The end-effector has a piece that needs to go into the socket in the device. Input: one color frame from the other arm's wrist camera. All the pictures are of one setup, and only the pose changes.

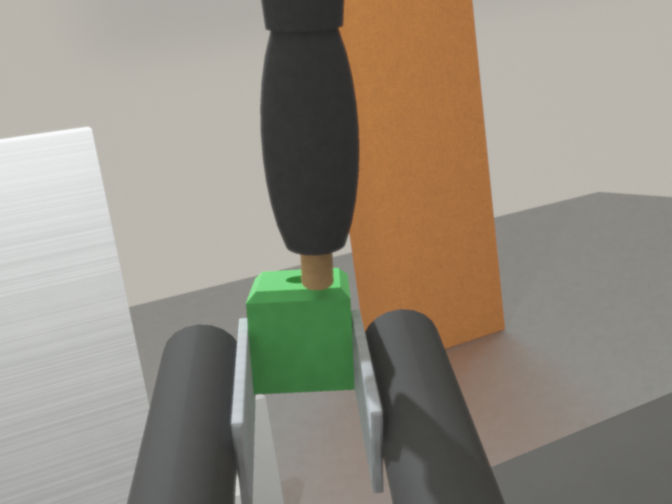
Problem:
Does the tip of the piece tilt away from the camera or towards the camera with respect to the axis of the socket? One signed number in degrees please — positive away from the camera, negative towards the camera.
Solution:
11
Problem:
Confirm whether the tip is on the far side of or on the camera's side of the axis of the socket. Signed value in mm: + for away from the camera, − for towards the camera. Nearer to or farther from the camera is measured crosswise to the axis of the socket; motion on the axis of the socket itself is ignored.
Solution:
-8.2
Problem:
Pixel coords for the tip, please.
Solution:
[317, 283]
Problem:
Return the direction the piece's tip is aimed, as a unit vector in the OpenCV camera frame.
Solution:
[0.04, 0.92, 0.39]
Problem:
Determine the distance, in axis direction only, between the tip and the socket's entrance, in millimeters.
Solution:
1.2

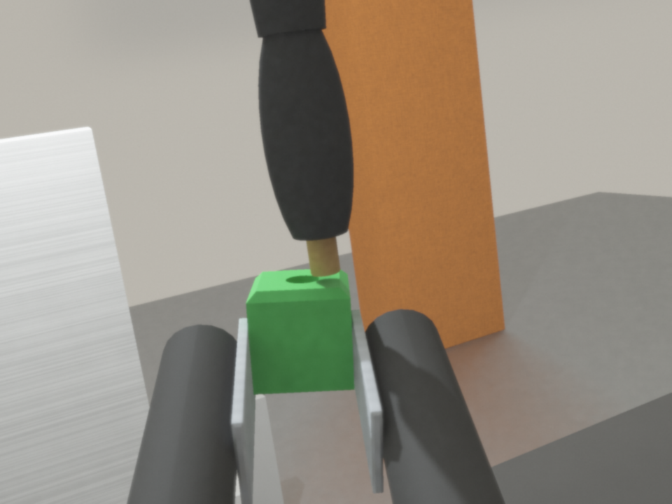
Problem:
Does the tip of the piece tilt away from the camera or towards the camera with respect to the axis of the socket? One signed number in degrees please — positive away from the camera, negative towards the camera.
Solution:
2
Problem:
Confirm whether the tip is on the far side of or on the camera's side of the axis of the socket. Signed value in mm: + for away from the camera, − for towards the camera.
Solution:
-0.9
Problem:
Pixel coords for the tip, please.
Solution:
[325, 272]
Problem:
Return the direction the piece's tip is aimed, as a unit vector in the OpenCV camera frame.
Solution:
[0.13, 0.96, 0.24]
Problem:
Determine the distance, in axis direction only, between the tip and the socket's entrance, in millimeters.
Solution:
1.1

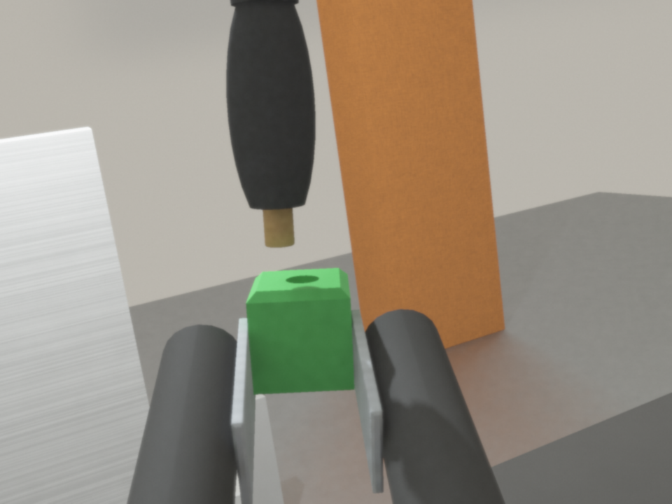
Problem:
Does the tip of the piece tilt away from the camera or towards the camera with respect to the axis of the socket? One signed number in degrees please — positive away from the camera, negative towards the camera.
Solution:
0
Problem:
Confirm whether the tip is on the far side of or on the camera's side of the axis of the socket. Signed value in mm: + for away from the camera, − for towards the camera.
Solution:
1.1
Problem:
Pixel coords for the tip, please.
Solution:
[279, 245]
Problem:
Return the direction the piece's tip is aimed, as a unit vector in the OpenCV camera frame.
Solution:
[0.05, 0.98, 0.21]
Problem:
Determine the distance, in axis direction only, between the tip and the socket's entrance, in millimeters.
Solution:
5.5

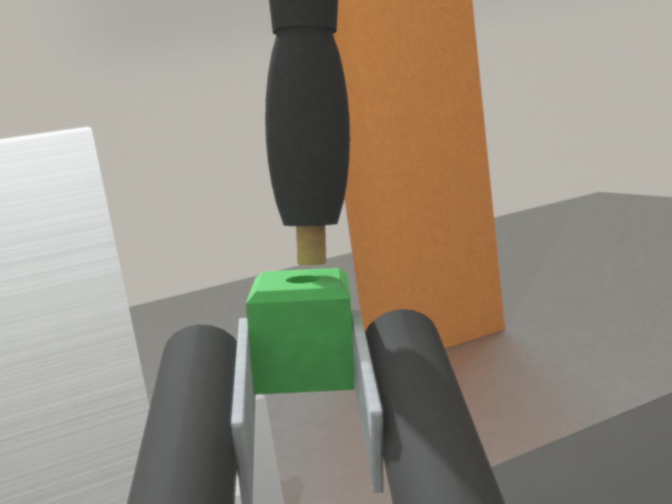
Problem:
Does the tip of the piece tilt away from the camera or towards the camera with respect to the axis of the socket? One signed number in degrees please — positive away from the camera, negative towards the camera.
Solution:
-6
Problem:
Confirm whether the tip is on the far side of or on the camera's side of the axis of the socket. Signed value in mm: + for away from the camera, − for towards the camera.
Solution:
2.1
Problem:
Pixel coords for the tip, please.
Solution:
[311, 263]
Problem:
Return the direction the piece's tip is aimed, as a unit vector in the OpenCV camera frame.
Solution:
[0.03, 1.00, 0.10]
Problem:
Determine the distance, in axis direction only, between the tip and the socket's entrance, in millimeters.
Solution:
2.0

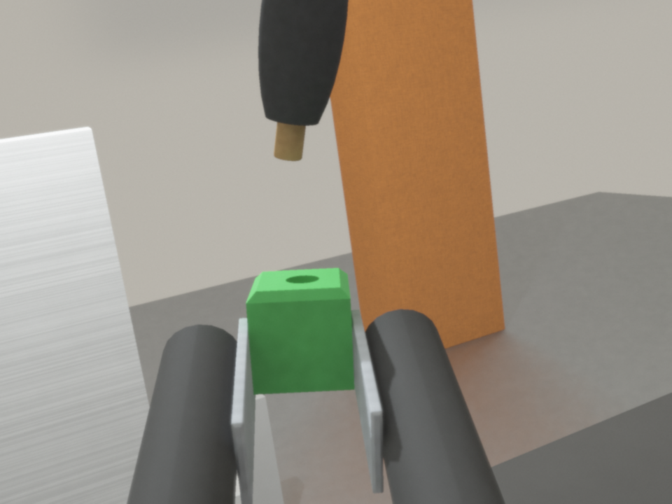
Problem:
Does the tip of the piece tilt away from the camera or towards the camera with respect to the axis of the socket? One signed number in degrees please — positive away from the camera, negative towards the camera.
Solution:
9
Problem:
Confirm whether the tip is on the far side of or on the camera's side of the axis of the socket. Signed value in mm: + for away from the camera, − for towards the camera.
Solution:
8.6
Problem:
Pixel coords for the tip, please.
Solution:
[287, 157]
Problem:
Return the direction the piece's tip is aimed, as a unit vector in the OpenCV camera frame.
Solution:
[-0.13, 0.93, 0.35]
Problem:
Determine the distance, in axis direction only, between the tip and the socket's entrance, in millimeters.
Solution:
18.7

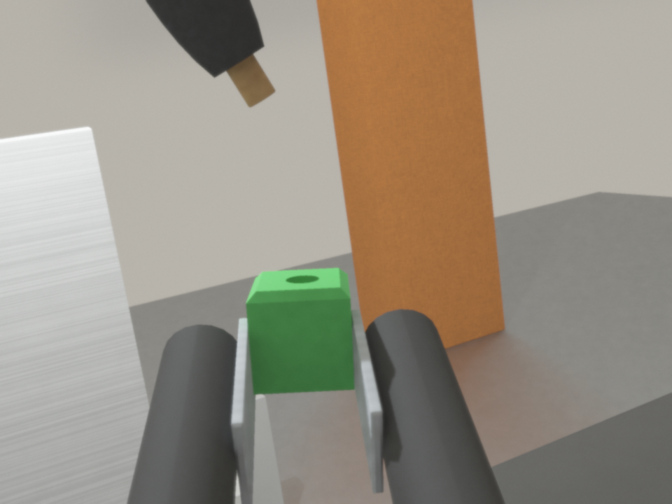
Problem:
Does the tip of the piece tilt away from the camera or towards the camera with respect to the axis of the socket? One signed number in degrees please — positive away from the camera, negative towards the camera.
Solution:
5
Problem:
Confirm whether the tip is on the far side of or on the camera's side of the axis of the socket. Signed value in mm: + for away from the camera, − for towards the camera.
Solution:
-1.1
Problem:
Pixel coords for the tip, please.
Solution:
[262, 99]
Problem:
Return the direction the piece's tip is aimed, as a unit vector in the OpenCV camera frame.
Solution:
[0.51, 0.81, 0.29]
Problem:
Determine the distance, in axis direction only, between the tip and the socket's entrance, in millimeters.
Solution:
28.3

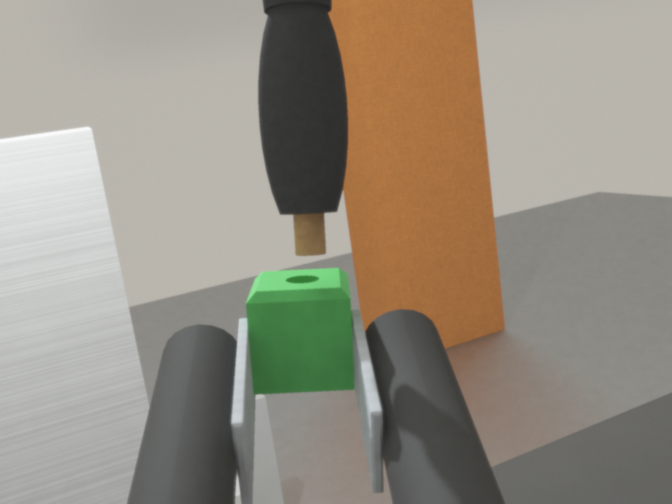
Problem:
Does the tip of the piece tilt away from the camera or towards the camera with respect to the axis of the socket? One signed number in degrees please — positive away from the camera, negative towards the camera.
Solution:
-8
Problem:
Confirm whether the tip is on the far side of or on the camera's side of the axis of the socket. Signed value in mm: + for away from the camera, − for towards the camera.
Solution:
-3.8
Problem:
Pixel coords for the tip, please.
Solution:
[310, 254]
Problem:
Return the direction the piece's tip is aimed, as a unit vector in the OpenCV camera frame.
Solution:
[0.05, 1.00, 0.08]
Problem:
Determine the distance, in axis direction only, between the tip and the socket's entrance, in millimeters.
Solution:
4.7
